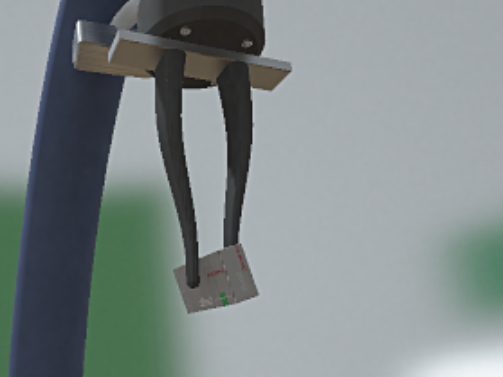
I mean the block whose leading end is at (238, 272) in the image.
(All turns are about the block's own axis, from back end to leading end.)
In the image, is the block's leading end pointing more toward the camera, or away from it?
Toward
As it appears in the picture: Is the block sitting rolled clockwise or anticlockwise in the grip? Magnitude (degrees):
20° anticlockwise
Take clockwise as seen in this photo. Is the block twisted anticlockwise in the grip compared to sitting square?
Yes
